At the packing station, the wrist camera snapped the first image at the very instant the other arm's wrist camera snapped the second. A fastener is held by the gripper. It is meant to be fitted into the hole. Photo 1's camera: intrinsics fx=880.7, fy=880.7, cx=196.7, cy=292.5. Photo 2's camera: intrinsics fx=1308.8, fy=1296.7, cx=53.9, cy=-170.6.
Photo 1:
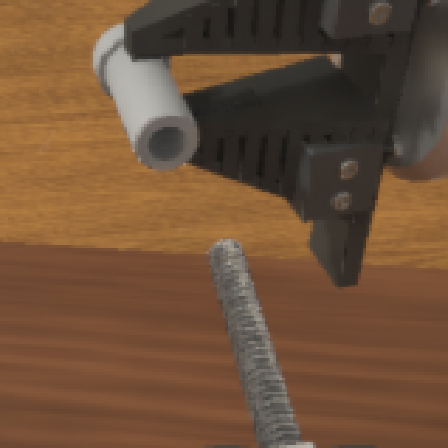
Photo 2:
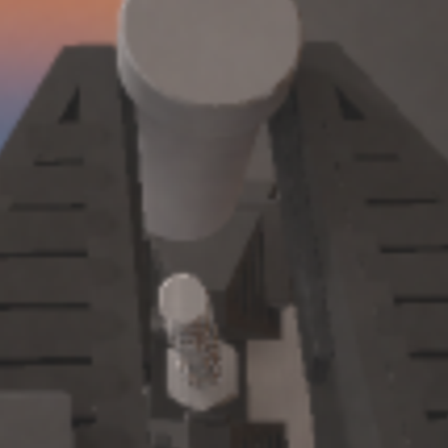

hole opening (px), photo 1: (167, 143)
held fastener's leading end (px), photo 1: (224, 251)
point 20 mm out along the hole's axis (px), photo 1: (197, 211)
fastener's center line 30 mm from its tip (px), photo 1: (273, 418)
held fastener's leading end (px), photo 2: (183, 298)
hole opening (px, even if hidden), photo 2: (179, 185)
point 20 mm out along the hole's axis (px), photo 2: (165, 256)
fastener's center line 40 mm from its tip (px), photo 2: (203, 374)
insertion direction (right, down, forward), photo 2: [0.00, -0.62, -0.79]
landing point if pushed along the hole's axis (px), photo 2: (206, 206)
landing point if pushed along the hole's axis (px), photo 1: (179, 154)
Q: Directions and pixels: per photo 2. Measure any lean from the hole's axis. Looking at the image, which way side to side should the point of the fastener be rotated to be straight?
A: Right
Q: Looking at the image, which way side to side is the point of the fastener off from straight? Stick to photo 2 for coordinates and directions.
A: Left
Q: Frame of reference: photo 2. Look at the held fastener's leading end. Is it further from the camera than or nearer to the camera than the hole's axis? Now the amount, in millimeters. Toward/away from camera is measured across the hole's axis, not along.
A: nearer, 1 mm
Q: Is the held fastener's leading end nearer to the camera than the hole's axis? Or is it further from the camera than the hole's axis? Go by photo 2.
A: nearer
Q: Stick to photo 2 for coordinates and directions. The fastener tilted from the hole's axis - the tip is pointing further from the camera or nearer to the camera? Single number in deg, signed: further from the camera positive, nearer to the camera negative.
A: -6
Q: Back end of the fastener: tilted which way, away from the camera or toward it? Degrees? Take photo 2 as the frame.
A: Away from the camera, 6°
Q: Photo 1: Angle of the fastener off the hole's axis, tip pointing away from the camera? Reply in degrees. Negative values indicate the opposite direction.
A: -7
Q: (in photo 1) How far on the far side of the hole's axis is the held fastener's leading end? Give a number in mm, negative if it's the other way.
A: 3
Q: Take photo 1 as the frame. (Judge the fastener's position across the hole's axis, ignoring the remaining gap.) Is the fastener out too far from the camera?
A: Yes
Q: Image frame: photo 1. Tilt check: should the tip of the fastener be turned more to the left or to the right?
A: left
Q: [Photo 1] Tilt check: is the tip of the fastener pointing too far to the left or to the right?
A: right
